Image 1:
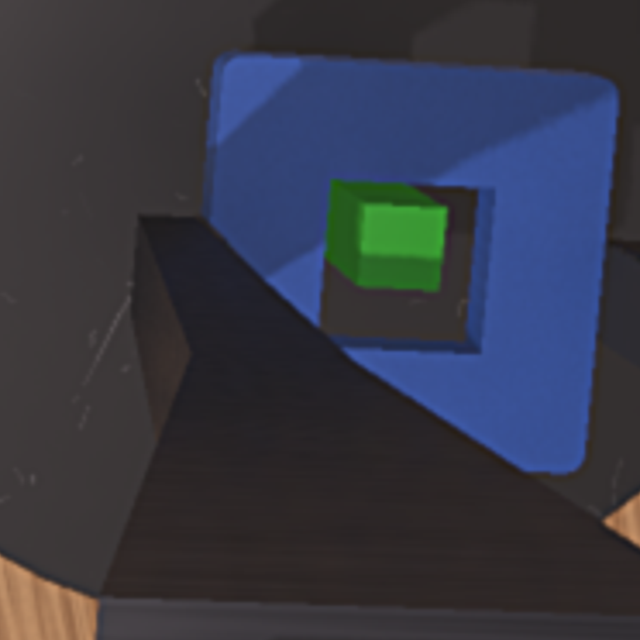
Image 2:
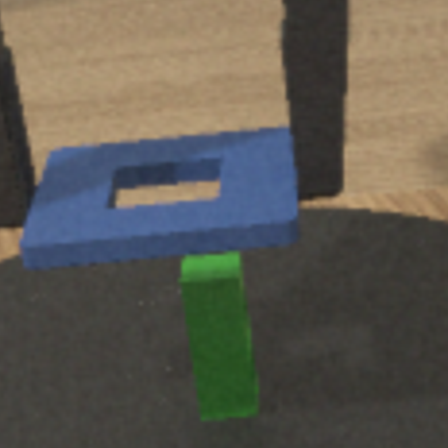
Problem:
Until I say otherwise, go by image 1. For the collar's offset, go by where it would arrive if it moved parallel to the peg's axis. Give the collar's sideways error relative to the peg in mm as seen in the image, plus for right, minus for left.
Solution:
-6 mm
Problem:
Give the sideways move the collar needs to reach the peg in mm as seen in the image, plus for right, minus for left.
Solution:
+6 mm
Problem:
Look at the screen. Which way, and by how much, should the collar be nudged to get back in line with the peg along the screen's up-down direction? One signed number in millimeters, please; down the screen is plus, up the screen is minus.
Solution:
+2 mm
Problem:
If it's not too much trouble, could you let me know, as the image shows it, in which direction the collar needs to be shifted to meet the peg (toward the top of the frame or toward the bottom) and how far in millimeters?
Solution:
Toward the bottom of the frame, 2 mm
